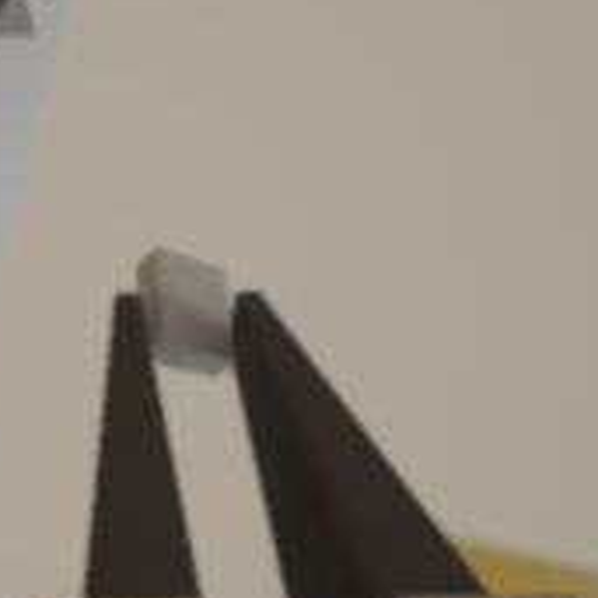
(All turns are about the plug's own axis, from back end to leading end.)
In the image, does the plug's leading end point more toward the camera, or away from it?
away
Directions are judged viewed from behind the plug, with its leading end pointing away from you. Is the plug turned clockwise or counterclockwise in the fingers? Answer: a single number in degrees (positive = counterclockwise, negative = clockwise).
-31
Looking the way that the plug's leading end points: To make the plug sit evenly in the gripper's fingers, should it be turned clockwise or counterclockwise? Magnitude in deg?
counterclockwise, 31°
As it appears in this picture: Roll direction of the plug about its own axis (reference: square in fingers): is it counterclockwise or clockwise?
clockwise
